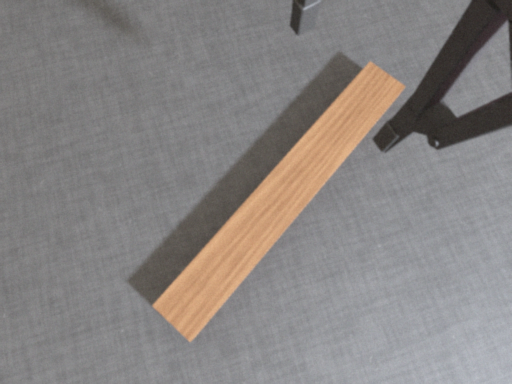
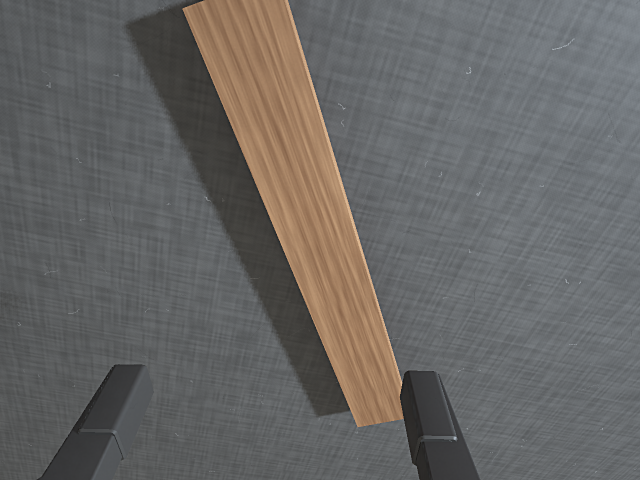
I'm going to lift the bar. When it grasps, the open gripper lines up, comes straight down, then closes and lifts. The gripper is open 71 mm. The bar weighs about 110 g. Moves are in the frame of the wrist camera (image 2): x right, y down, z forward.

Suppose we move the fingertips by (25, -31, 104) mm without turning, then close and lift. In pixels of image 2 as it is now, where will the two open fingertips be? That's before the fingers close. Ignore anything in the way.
(277, 256) and (408, 259)

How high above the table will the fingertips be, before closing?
11 mm

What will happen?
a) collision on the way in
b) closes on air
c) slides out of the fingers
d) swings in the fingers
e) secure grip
e

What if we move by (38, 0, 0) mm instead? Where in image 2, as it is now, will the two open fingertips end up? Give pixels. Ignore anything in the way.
(285, 378) and (534, 384)

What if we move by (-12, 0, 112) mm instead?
(212, 310) and (340, 313)

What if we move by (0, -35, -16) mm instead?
(124, 255) and (414, 263)

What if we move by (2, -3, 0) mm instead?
(157, 369) and (407, 374)
